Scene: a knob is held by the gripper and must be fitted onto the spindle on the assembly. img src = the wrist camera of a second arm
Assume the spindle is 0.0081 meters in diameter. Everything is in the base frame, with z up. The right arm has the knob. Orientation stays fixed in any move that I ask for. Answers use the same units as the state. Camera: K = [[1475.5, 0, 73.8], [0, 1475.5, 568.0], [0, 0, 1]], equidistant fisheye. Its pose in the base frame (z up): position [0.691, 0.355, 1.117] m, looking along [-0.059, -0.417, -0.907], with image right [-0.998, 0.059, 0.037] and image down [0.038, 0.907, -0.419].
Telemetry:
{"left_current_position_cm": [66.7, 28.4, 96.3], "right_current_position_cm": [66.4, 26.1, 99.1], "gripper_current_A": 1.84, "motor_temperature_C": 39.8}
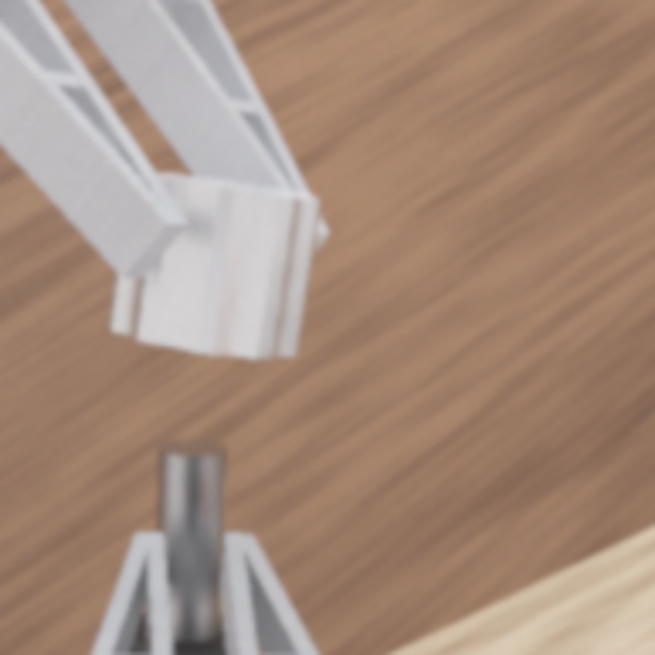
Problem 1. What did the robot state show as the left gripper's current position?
[66.7, 28.4, 96.3]
